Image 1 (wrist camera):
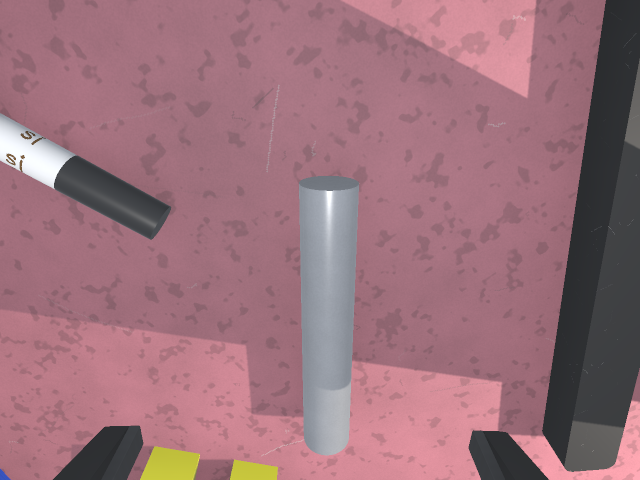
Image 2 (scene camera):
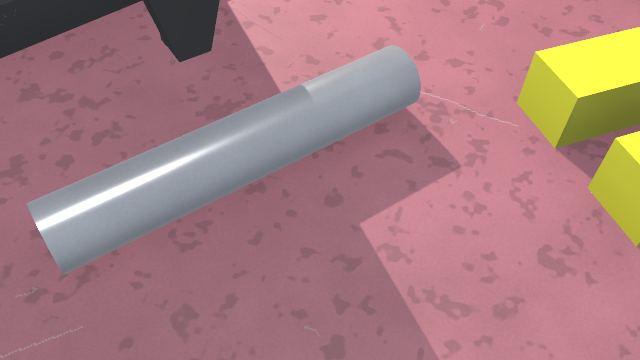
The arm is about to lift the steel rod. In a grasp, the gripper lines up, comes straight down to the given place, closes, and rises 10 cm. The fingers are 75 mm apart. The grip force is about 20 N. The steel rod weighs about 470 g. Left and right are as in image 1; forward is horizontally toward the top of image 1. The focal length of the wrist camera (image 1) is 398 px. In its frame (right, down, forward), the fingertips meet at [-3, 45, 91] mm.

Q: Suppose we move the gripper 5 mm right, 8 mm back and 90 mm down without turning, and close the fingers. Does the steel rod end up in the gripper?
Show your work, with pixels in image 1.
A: Open fingertips: [238, 277] and [406, 281]
Their height above the table: 9 mm
Way in: clear.
The fingers overlap it by 15 mm from their tips.
Width at the pads: 23 mm
Once gripped, the pads press on it head-on.
Weight: about 470 g
Center of mass: [327, 327], 23 mm horizontally from the middle of where it's gripped
The pads can hold that.
Answer: Yes.
